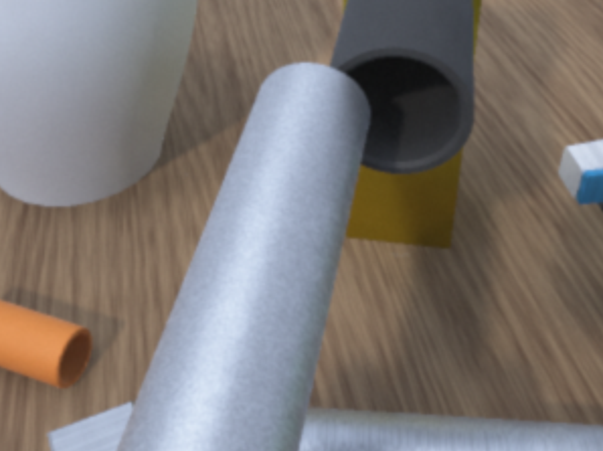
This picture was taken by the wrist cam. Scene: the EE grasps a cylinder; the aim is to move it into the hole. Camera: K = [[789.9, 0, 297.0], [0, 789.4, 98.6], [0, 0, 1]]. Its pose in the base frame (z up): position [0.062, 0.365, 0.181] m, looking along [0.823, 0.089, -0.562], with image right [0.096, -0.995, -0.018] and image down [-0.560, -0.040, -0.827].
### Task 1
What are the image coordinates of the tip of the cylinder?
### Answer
(313, 109)
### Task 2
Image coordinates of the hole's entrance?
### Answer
(395, 114)
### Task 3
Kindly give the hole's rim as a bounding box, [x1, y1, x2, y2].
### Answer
[332, 59, 461, 164]
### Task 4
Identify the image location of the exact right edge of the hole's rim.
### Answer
(459, 127)
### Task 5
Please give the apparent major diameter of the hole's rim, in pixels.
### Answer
129 px
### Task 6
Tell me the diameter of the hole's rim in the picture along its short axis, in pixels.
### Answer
104 px
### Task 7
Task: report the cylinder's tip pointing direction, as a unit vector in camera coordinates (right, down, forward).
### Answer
[0.21, -0.62, 0.76]
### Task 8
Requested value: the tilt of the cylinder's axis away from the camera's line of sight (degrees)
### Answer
41°
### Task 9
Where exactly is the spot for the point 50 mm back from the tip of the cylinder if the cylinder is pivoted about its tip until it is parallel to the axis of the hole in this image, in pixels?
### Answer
(258, 307)
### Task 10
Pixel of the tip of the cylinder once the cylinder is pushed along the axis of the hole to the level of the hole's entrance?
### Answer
(315, 103)
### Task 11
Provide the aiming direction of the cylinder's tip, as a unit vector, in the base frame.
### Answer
[0.99, -0.11, 0.08]
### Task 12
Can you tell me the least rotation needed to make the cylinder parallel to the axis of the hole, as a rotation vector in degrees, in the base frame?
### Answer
[0, 5, 2]
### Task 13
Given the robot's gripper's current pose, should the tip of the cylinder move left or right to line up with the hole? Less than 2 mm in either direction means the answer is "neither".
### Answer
right
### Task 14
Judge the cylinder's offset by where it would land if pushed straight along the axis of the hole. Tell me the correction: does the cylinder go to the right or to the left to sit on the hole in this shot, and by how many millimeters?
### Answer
To the right, 15.8 millimeters
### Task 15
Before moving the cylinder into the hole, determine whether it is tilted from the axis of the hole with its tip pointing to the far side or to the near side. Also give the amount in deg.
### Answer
near side, 5°
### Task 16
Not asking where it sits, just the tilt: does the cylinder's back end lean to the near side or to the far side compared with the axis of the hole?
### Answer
far side
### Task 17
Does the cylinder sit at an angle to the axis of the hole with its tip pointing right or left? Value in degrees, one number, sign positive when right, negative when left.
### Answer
1
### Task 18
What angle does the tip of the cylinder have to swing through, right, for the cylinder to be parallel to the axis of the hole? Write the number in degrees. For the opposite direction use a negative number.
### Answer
-1
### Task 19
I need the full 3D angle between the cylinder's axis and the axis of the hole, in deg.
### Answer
5°
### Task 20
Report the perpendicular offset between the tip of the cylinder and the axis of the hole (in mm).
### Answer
15.9 mm
